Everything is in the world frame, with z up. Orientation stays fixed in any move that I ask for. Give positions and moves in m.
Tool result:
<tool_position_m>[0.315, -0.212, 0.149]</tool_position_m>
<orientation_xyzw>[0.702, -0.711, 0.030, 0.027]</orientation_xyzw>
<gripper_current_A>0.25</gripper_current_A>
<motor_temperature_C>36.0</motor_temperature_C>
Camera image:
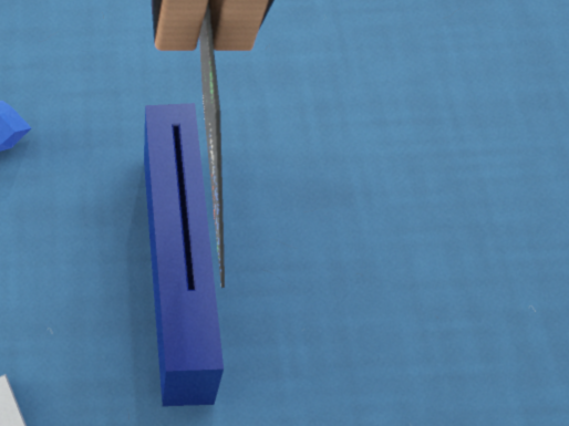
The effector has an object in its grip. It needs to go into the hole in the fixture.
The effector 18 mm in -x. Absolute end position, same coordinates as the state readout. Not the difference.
[0.297, -0.212, 0.149]
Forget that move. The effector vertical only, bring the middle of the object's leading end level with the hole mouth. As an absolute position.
[0.315, -0.212, 0.111]
